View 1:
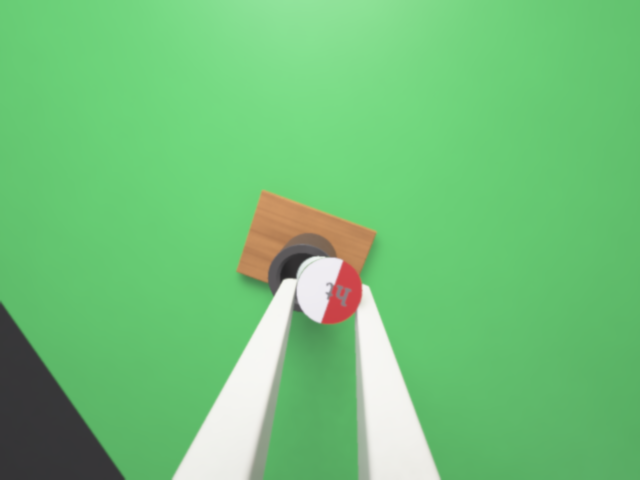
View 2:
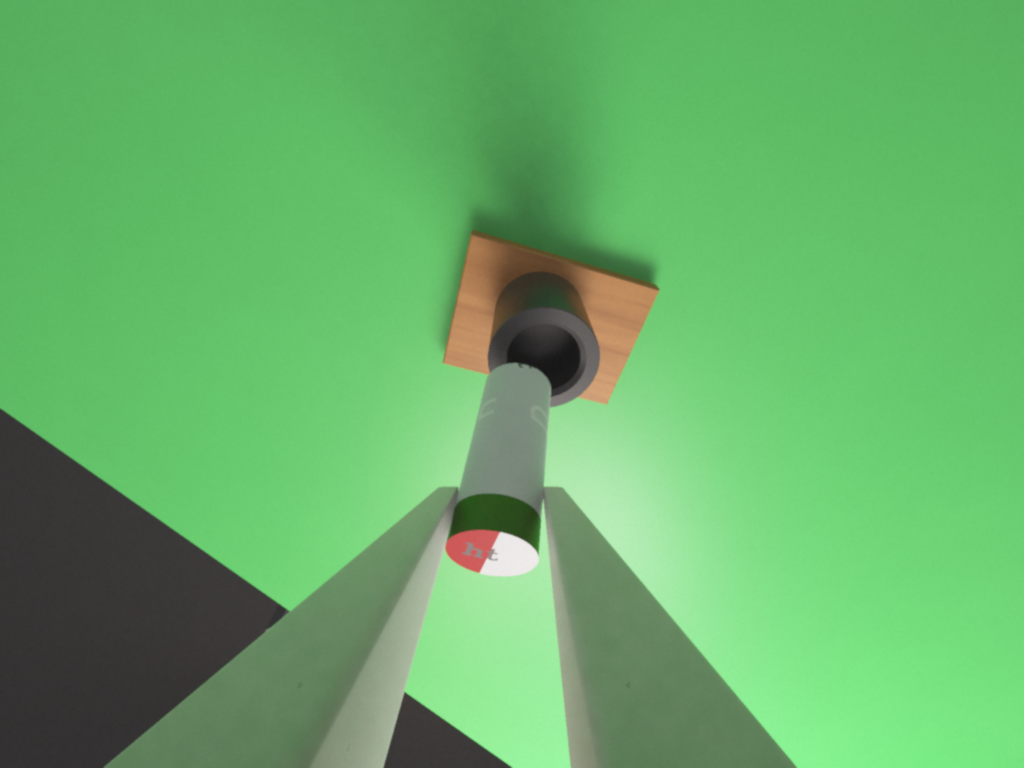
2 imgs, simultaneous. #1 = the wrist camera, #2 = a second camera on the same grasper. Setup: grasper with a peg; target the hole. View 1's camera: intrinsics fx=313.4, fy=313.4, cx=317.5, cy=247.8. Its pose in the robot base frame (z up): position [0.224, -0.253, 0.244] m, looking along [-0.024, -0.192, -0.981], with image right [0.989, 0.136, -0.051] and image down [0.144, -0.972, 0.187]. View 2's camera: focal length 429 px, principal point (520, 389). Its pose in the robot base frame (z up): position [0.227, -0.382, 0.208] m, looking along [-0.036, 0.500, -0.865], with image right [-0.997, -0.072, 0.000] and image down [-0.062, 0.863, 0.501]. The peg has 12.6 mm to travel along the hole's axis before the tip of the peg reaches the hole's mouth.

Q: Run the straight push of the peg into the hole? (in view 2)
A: No. Swing the peg's rear end 6.5° to the right and 12.1° toward the viewer, pivoting on its tip. Shift the peg 10 mm to the right and 5 mm toward the viewer. Then slide it straight in.
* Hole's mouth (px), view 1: (302, 279)
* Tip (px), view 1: (318, 278)
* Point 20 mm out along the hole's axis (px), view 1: (299, 289)
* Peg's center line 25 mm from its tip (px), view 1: (321, 281)
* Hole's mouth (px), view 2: (543, 361)
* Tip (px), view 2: (517, 389)
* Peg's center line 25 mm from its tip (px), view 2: (509, 440)
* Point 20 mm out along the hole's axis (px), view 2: (546, 386)
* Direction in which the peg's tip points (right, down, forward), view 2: [0.10, -0.67, 0.73]
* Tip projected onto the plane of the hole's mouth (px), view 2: (518, 373)
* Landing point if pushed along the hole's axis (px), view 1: (319, 272)

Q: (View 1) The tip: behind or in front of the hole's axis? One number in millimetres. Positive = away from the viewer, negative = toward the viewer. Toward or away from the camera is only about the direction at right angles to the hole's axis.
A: -7
